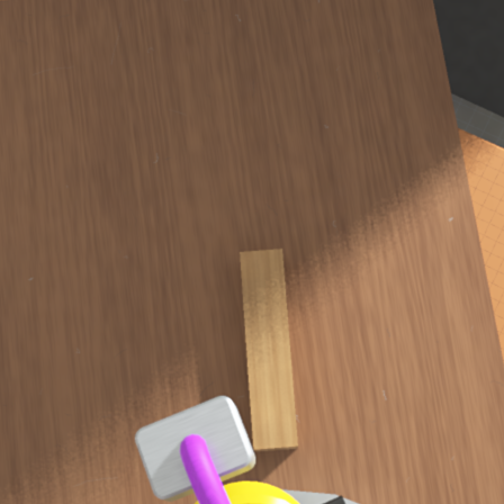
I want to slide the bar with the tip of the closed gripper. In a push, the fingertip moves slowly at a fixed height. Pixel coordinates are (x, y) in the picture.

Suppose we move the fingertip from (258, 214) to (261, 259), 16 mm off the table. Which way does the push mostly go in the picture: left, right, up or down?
down

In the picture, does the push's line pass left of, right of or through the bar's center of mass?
Through it

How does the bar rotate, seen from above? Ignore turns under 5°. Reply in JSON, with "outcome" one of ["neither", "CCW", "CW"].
{"outcome": "neither"}
